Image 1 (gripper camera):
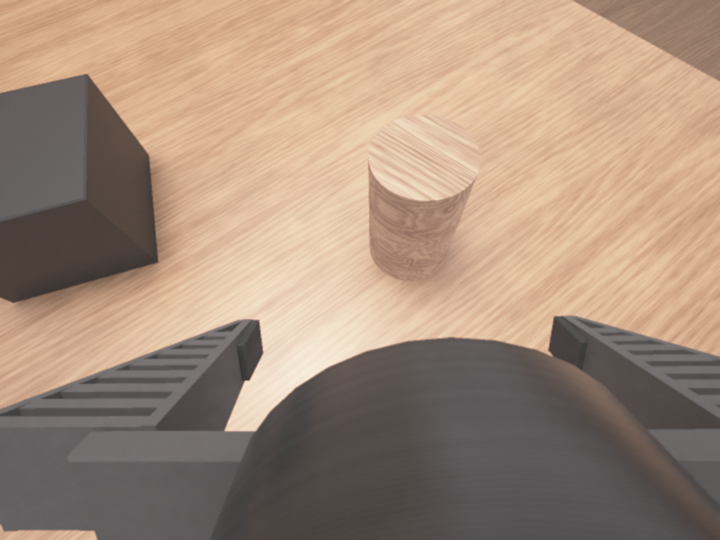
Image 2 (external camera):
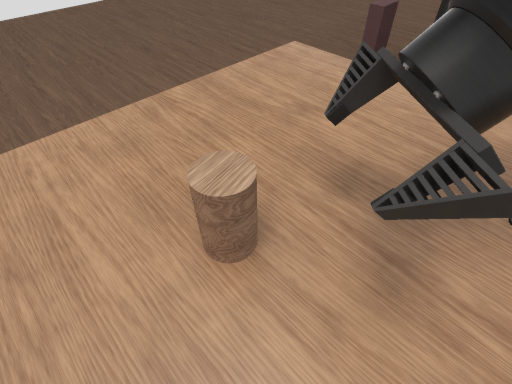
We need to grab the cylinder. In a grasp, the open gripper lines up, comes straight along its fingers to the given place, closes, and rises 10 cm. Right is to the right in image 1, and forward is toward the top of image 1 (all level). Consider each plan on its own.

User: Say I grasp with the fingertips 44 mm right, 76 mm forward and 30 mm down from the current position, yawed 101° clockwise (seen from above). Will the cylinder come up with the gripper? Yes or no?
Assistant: Yes

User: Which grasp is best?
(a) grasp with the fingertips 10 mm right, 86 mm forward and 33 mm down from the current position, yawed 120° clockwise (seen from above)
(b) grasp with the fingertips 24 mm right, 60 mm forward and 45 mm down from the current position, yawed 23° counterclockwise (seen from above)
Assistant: (a)

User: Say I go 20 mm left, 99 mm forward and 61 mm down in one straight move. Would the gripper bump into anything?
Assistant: Yes
